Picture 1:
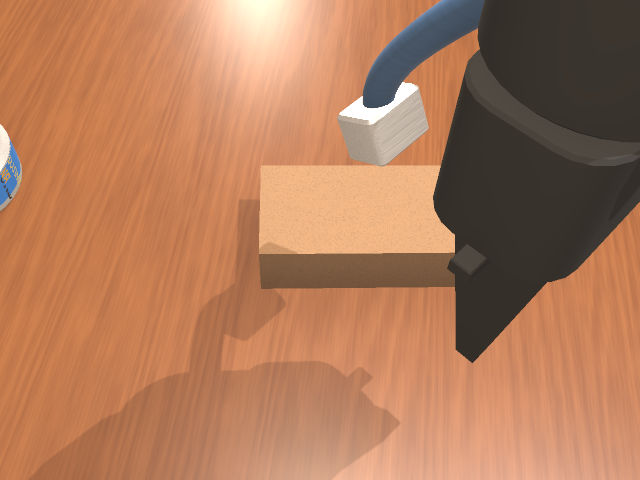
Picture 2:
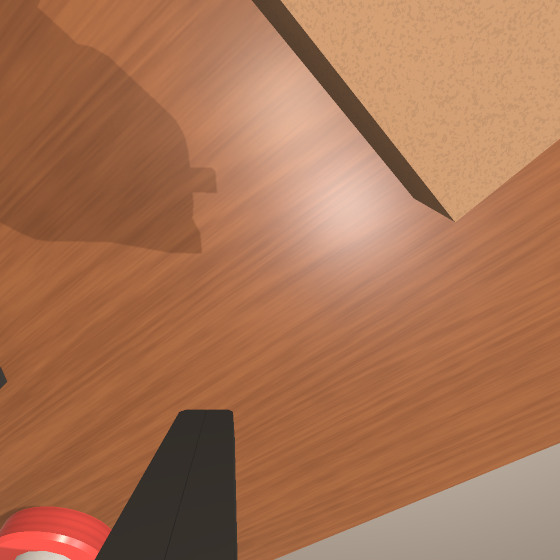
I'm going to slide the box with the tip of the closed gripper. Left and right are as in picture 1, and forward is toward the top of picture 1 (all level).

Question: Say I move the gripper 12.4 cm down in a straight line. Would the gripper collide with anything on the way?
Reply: Yes.
